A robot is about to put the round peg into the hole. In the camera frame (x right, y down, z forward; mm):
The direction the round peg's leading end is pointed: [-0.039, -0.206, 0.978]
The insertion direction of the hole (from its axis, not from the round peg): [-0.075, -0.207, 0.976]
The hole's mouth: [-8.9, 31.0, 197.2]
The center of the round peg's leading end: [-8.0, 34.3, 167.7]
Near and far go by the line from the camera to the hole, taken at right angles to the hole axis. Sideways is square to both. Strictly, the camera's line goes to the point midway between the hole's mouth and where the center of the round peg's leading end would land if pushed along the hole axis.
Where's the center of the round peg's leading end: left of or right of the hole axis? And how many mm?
1 mm left
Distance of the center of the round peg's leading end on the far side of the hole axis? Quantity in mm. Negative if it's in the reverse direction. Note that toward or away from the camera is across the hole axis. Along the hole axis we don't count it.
-3
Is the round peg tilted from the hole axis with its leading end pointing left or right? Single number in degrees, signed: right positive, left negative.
2
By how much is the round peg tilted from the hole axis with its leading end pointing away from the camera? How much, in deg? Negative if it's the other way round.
0
